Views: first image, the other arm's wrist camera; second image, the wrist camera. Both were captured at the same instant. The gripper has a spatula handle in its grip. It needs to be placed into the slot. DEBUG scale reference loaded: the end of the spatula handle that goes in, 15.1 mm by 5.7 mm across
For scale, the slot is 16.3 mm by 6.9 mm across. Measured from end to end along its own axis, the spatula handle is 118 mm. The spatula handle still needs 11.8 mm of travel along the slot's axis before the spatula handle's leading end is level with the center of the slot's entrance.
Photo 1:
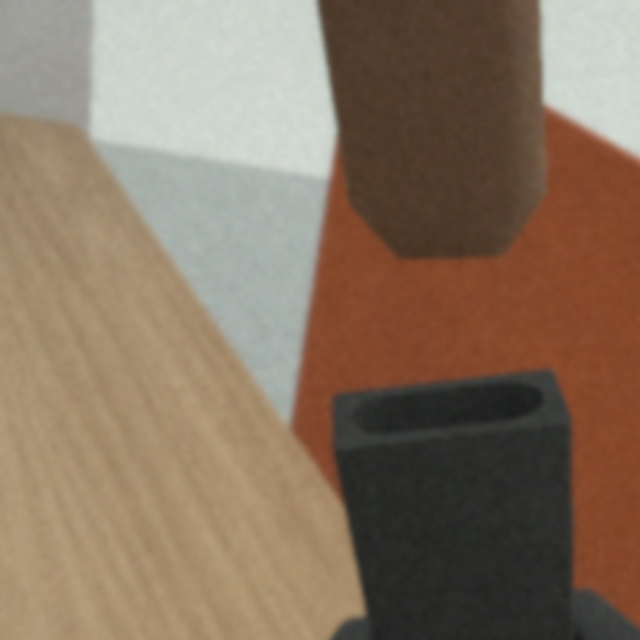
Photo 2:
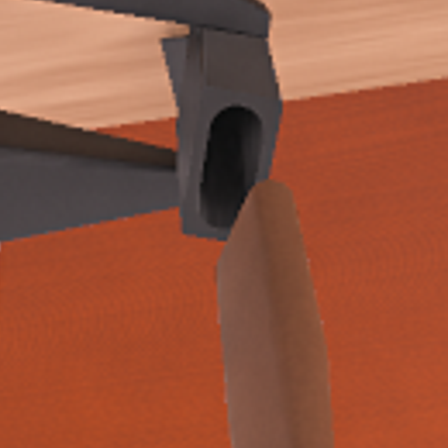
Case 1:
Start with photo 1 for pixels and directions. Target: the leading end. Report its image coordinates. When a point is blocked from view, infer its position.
[451, 251]
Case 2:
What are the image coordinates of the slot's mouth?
[448, 407]
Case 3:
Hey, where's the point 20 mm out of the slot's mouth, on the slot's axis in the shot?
[419, 145]
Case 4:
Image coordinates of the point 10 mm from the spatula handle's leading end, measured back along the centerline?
[437, 106]
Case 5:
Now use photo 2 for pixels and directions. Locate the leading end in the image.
[252, 223]
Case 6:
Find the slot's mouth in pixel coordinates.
[230, 169]
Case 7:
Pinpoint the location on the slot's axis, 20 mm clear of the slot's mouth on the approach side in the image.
[239, 236]
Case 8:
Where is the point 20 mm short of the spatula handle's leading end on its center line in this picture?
[263, 301]
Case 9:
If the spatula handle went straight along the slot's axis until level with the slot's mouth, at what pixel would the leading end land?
[246, 185]
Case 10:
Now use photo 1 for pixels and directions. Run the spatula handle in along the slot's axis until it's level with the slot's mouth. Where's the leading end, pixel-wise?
[464, 392]
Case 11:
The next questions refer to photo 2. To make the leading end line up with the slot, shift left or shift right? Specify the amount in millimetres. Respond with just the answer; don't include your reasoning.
1.8 mm left
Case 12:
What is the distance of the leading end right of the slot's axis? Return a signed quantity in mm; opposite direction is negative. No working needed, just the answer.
1.8
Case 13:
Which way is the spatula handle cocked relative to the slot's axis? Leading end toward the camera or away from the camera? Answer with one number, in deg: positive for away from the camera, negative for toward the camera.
0
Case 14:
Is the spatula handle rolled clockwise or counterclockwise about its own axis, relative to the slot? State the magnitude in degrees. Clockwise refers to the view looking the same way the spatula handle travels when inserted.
13 deg clockwise
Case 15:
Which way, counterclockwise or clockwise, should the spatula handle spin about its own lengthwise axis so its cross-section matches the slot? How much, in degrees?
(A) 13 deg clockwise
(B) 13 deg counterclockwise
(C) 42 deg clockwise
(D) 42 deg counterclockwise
B
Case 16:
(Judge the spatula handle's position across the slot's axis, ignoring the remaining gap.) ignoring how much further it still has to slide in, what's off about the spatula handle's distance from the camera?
it's too far
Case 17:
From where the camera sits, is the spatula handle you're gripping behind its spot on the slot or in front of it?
Behind
